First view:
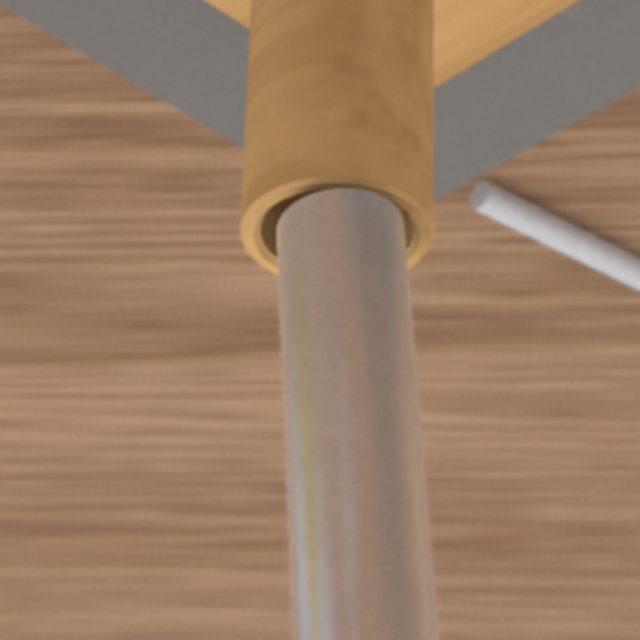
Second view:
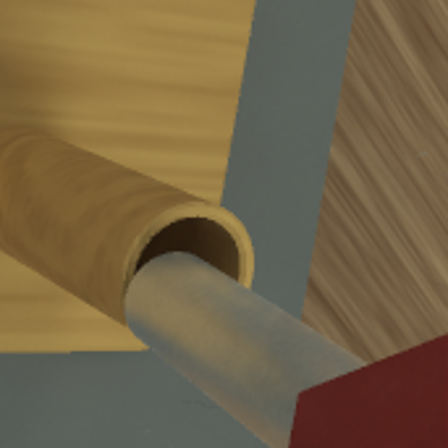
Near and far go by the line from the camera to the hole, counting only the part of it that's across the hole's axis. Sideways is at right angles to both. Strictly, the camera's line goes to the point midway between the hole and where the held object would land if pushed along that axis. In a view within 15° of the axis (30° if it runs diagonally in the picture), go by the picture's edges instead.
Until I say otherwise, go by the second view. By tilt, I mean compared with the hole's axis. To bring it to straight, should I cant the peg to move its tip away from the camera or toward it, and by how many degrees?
Tip toward the camera, 5°
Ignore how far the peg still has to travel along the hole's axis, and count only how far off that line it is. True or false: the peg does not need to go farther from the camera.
False
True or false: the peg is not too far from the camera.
True
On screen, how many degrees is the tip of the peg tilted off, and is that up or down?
3°, up
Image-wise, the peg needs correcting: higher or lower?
Higher
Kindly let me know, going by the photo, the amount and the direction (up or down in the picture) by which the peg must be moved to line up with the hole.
Up, 3.4 mm
